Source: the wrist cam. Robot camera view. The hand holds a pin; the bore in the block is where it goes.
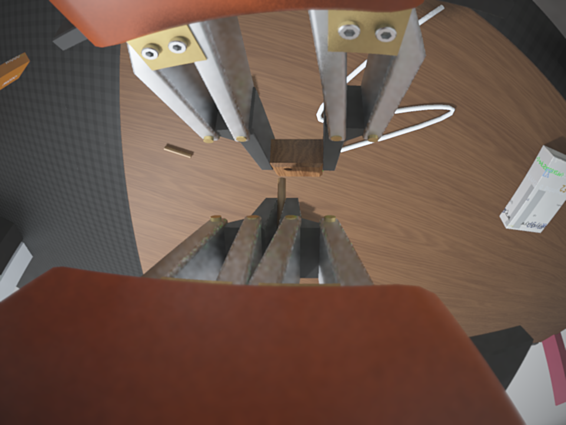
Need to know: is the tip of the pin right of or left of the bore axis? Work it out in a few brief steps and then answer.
Tip at (281, 178), bore at (288, 169)
Gap along the axis ≈ 5.1 mm
Pushed straight in, it lands at (282, 170)
Its miss has a component of 5.7 px left
Scale that way ≈ 1.73 px/mm
Offset = 5.7 / 1.73 = 3.3 mm
So: left
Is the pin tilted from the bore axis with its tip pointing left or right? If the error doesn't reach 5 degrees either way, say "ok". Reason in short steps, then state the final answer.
Tip at (281, 178)
20 mm back along its center line: (281, 212)
If it were straight, that would be at (280, 213)
The difference has a component of 0.7 px right
At about 1.77 px/mm, that's 0.7 / 1.77 = 0.4 mm
Its rear end leans asin(0.4 / 20) = 1° that way, so its tip points left
So: ok
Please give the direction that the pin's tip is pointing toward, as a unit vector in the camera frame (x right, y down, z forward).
[0.02, -0.98, 0.22]
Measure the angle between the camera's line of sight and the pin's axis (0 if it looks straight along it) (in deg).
70 degrees
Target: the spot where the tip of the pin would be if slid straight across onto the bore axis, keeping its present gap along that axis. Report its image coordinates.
(287, 177)
